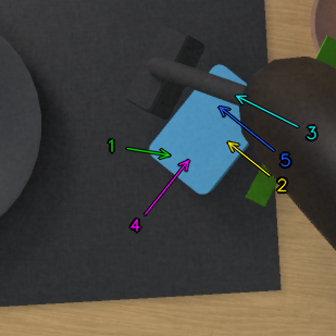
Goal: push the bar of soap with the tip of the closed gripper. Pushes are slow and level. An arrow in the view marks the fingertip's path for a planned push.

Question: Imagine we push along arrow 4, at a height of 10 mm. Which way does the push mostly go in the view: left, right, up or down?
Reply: up

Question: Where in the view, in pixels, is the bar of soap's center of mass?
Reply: [212, 129]

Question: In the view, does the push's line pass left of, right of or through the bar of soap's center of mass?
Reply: Through it

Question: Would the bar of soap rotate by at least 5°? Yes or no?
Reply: No
